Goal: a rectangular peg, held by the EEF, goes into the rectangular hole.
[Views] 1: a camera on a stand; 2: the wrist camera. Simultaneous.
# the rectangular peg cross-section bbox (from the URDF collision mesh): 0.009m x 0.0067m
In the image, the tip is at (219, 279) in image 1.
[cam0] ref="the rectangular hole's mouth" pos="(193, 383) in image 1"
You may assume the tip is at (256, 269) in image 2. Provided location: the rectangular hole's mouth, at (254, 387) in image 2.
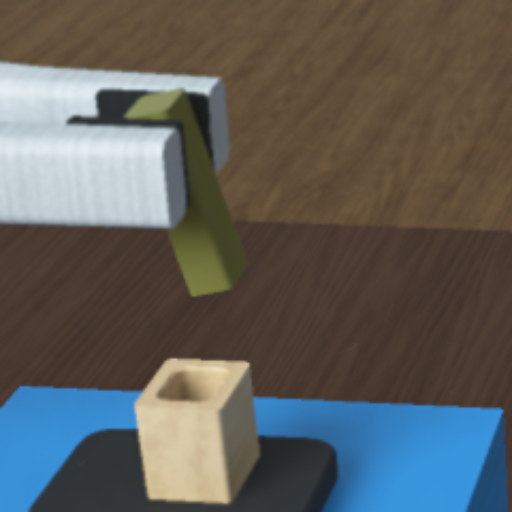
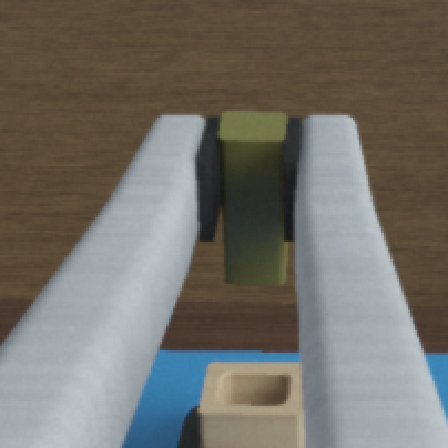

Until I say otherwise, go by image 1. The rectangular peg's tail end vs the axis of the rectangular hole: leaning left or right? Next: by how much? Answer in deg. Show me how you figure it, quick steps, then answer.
Tip at (219, 279)
20 mm back along its center line: (171, 148)
If it were straight, that would be at (203, 143)
The difference has a component of 33.0 px left
At about 7.47 px/mm, that's 33.0 / 7.47 = 4.4 mm
Its tail end leans asin(4.4 / 20) = 13° that way, so its tip points right
Answer: left, 13°
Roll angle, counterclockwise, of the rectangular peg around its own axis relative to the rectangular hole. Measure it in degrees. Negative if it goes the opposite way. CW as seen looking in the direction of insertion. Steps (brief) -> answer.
Across its tip, its midline runs from (198, 283) to (241, 274)
Matched to the rectangular hole, that would run from (198, 283) to (241, 275)
So it's rolled about 1° counterclockwise
Answer: 1
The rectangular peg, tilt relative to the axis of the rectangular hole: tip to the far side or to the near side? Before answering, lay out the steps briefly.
If it were straight, the rectangular peg would be seen about 67° from end-on
It's seen about 70° from end-on
Its tail end leans 70 - 67 = 3° to the far side, so its tip points to the near side
Answer: near side
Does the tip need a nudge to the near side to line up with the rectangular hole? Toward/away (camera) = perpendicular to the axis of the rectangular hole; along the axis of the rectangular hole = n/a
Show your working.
Image 1: tip at (219, 279), rectangular hole at (193, 383)
Image 2: tip at (256, 269), rectangular hole at (254, 387)
Let g be the gap along the axis, d the offset away from image 1's camera, and s the offset to the right in image 1
s ≈ 5.6 mm
In image 1 it looks 14.1 mm out along the axis: 0.9 g + 0.44 d = 14.1
In image 2 it looks 1.0 mm across the axis (right is positive): -0.97 d - 0.24 s = 1.0
Solving: g = 16.8 mm, d = -2.4 mm
Answer: no
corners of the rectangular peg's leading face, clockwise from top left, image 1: (206, 269), (250, 261), (233, 288), (188, 297)
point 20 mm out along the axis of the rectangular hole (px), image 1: (176, 256)
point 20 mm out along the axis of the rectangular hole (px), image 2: (249, 272)
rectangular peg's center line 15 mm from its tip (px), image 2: (254, 191)
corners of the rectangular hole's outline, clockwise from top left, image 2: (223, 371), (289, 372), (286, 404), (217, 403)
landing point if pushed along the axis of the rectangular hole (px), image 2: (259, 364)
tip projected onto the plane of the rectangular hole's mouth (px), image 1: (232, 386)
